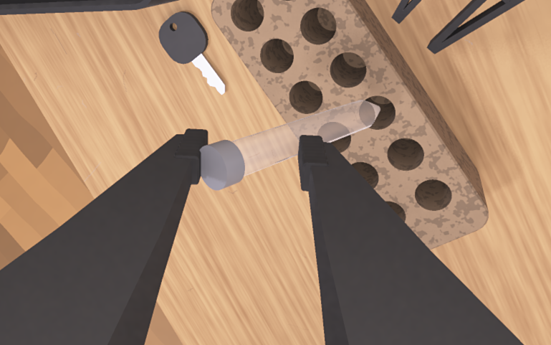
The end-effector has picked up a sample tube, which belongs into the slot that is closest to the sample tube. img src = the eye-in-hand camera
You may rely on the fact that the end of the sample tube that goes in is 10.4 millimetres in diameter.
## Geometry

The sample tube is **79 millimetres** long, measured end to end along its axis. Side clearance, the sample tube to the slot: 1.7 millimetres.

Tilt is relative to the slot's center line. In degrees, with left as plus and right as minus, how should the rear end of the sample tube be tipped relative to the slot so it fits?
-28°

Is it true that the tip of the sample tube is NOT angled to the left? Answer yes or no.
yes

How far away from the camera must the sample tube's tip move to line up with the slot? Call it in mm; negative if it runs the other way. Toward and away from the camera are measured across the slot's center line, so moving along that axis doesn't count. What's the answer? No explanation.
4

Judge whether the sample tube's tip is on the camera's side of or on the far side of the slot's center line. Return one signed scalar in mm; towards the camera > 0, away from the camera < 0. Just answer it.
4

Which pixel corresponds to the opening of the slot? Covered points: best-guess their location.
(377, 112)

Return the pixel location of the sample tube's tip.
(377, 108)

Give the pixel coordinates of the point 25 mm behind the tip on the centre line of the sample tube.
(335, 123)

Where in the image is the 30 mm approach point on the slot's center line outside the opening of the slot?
(369, 140)

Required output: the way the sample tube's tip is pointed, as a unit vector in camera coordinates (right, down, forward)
[0.73, -0.24, 0.64]

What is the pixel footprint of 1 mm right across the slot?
2.7

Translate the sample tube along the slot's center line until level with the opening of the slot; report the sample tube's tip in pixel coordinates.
(378, 102)

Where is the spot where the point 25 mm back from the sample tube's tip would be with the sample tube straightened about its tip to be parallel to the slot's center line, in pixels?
(371, 131)

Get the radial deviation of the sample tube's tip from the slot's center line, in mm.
4
